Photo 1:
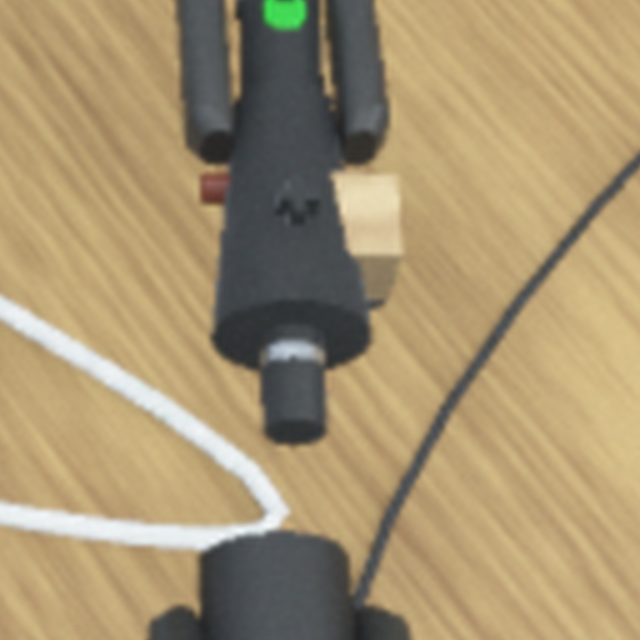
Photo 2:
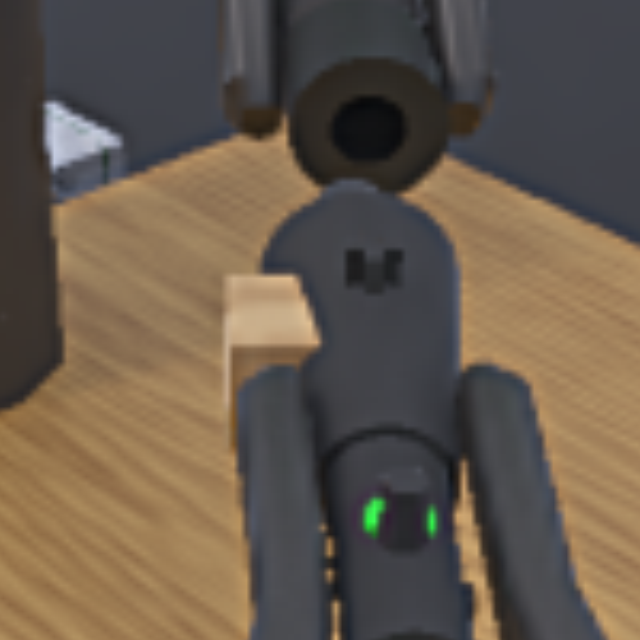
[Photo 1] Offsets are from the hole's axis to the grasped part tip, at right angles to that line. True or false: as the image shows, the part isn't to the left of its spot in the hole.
True
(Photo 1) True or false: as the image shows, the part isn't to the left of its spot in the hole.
True
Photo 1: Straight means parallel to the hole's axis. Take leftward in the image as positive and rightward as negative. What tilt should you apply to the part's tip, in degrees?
-2°
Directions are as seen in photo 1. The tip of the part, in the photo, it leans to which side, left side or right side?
left
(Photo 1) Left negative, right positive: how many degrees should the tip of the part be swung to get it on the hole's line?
2°
